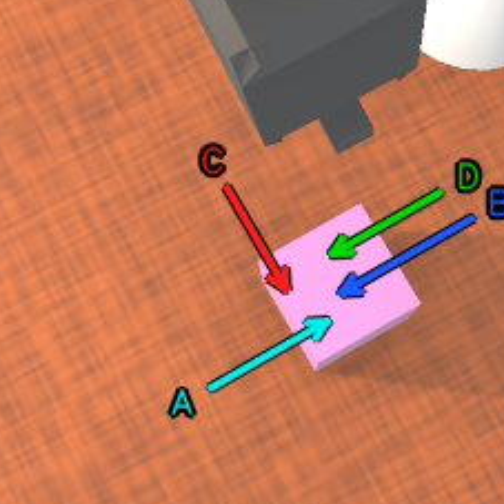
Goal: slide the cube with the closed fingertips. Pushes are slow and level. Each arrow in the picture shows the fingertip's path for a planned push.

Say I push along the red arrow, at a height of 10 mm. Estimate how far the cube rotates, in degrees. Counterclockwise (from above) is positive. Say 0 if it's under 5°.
36
